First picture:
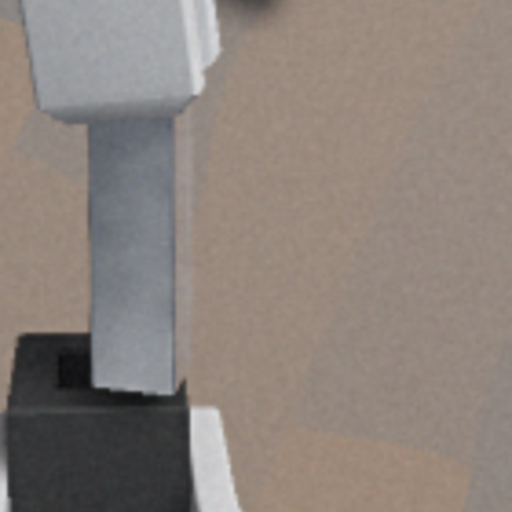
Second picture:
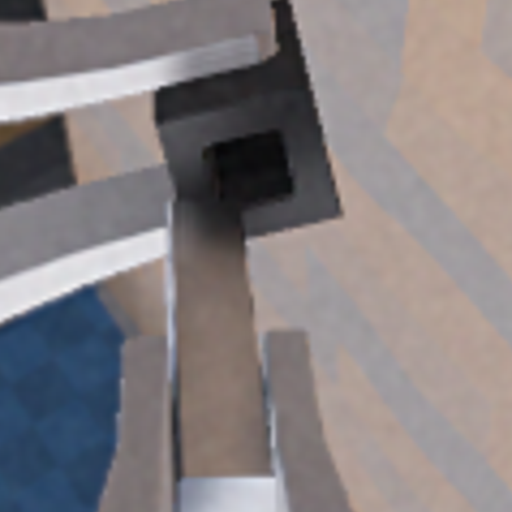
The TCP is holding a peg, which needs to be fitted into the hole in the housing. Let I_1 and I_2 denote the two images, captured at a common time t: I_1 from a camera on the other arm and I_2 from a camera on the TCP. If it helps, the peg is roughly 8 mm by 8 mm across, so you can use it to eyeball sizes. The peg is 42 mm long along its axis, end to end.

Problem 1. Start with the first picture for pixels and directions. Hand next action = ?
Turn the peg 15.5° anticlockwise, as seen from its back end. Shift the peg 4 mm to the left and 7 mm away from the viewer. Then guide it straight in.
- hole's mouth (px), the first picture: (97, 367)
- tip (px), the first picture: (142, 371)
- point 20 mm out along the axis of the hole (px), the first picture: (94, 176)
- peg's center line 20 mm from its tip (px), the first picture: (140, 169)
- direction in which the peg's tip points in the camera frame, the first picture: [0.01, 0.98, 0.21]
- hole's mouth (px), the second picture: (250, 171)
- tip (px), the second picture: (202, 232)
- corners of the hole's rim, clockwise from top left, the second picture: (204, 148), (279, 130), (296, 194), (222, 212)
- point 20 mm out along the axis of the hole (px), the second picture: (266, 280)
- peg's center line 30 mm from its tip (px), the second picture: (218, 419)
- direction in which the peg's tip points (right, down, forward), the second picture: [-0.05, -0.37, 0.93]
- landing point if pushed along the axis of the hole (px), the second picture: (201, 218)
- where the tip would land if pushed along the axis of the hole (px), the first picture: (142, 398)
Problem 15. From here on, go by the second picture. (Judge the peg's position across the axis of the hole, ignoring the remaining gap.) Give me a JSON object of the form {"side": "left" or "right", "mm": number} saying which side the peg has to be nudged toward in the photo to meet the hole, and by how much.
{"side": "right", "mm": 6}
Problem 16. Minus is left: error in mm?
-6 mm
